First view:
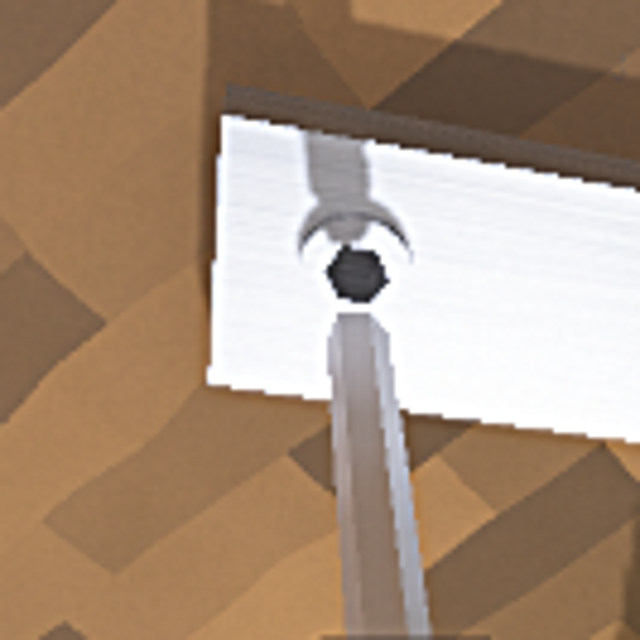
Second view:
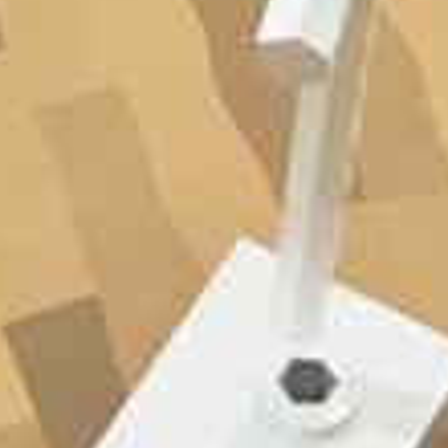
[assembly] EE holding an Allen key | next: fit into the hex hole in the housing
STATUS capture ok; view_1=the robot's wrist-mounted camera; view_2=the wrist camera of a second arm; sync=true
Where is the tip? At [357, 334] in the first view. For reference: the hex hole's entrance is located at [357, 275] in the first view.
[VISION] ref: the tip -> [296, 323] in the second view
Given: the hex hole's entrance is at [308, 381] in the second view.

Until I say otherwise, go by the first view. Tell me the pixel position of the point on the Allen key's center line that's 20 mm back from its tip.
[368, 444]

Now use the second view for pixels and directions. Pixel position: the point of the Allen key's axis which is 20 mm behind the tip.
[315, 199]

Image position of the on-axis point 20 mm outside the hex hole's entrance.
[328, 257]

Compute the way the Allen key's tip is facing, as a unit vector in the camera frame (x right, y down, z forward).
[-0.01, 0.55, 0.83]

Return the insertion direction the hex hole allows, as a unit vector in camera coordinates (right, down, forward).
[-0.01, 0.58, 0.82]

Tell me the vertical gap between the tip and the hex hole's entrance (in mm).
8

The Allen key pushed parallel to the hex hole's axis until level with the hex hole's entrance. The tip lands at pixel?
[288, 372]

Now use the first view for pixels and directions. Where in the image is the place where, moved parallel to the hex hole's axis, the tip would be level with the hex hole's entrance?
[356, 296]

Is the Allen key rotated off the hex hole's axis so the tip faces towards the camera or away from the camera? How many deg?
0 degrees

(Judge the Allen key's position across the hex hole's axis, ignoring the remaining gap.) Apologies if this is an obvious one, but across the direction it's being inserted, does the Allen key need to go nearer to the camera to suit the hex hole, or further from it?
nearer

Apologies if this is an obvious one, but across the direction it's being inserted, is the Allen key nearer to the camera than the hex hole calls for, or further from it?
further

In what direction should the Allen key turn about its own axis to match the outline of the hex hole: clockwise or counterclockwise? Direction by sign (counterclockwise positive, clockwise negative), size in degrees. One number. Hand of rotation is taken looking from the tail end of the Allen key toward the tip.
-14

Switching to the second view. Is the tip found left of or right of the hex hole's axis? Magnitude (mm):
2 mm left

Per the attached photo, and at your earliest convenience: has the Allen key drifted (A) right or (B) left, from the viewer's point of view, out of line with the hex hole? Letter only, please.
B
